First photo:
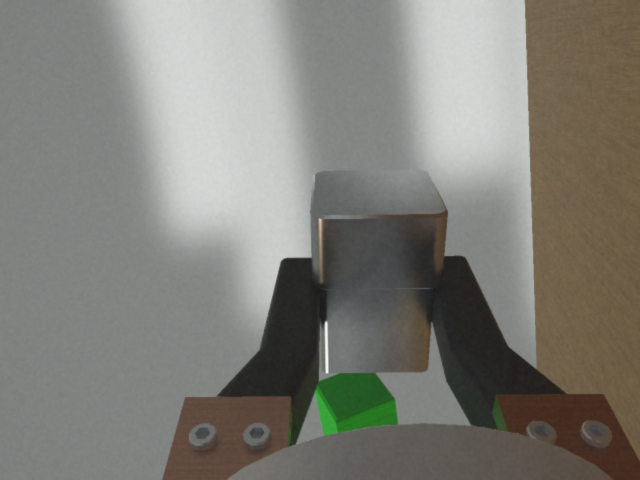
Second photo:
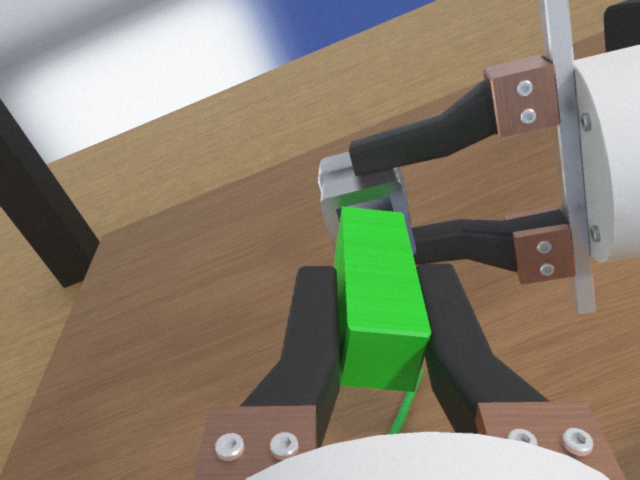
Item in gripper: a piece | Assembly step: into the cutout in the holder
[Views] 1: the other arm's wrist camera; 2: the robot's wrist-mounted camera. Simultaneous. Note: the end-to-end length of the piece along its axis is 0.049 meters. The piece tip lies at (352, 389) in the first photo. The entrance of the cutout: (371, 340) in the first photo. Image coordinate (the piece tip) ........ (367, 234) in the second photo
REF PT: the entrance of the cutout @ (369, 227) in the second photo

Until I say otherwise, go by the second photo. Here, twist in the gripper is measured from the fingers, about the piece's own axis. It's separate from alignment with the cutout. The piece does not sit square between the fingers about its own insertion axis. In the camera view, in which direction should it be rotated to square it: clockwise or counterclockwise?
Counterclockwise

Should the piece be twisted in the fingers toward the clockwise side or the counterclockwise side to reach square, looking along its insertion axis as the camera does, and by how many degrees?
the counterclockwise side, 8.1 degrees

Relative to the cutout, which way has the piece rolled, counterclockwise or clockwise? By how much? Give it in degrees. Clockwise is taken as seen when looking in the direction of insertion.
Clockwise, 21.7°

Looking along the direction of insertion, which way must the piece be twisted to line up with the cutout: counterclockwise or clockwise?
counterclockwise

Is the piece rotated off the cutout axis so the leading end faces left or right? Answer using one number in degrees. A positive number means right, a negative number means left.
0.0

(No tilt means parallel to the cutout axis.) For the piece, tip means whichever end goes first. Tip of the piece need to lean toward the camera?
No

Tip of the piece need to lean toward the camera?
No

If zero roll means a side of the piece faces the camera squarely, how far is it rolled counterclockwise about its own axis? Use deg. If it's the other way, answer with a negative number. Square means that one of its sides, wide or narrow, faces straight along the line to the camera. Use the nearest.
-14.6

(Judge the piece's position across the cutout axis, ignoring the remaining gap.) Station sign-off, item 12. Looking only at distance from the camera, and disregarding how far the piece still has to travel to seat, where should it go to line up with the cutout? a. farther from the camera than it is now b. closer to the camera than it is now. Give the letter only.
a
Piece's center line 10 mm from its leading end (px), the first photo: (357, 417)
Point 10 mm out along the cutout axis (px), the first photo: (370, 372)
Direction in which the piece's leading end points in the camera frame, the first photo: [-0.15, -0.88, -0.45]
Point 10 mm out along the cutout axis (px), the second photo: (370, 241)
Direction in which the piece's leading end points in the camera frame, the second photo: [0.00, -0.52, 0.85]
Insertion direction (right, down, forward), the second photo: [0.02, -0.41, 0.91]
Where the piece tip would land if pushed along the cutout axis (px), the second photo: (365, 213)
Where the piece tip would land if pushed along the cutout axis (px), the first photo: (352, 340)

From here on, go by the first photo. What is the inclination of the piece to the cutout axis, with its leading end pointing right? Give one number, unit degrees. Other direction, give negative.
-7.5

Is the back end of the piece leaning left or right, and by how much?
Right, 7.5°
